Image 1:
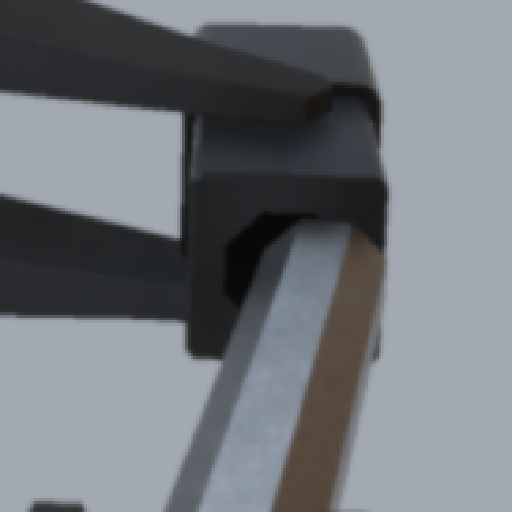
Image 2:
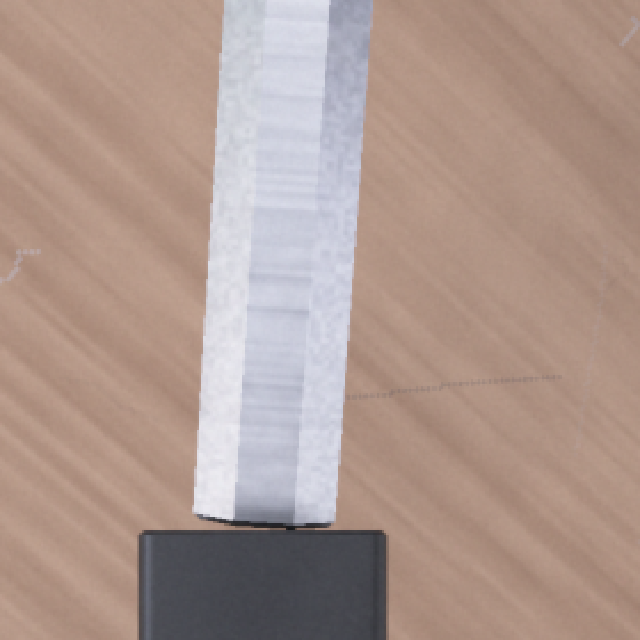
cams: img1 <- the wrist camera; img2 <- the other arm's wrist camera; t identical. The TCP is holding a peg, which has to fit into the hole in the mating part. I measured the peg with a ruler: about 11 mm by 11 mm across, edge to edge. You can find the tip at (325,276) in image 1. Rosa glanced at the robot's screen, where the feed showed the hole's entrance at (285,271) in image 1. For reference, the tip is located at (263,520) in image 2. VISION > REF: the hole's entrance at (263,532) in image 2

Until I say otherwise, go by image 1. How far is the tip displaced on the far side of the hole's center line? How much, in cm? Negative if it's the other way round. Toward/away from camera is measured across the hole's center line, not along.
+0.05

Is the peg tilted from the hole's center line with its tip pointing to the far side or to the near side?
near side

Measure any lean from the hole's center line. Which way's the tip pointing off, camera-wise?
Toward the camera.
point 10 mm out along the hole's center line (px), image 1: (288,307)
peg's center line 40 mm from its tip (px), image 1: (264,479)
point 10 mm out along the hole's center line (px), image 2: (263,401)
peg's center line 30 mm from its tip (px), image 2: (290,130)
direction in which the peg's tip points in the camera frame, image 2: [-0.07, 0.99, 0.15]
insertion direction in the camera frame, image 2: [0.00, 1.00, 0.00]
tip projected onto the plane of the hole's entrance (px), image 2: (263,533)
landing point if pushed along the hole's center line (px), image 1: (325,272)
